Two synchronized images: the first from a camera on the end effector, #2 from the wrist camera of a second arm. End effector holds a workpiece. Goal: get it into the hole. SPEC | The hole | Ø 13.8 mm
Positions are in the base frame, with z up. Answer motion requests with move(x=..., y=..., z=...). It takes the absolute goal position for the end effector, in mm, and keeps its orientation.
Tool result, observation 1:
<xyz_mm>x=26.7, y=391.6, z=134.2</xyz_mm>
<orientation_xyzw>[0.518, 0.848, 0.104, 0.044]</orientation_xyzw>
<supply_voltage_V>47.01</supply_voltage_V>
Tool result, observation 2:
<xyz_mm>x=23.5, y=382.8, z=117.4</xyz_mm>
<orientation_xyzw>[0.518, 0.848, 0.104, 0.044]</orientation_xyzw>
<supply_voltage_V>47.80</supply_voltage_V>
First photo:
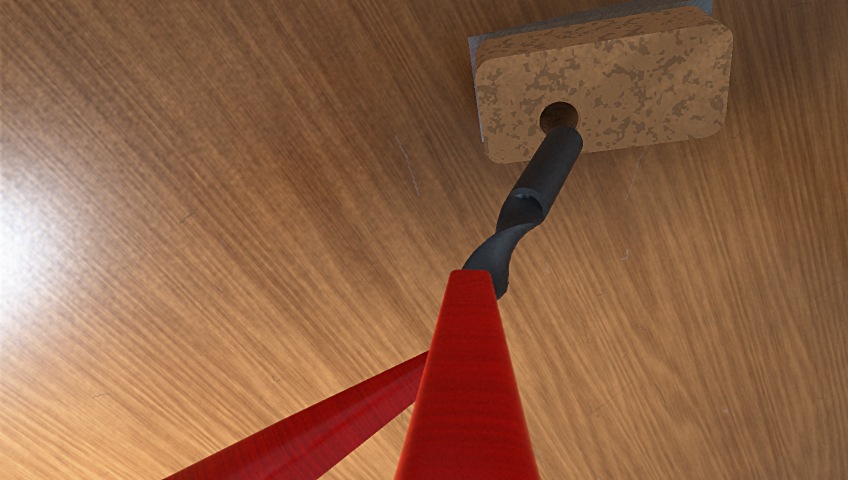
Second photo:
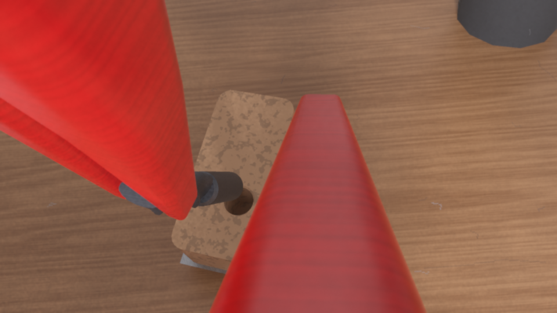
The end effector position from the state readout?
x=23.5, y=382.8, z=117.4
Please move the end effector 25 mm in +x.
move(x=48.5, y=382.8, z=117.4)
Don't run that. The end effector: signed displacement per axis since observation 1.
x=-3.2, y=-8.8, z=-16.8
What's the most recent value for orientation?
[0.518, 0.848, 0.104, 0.044]
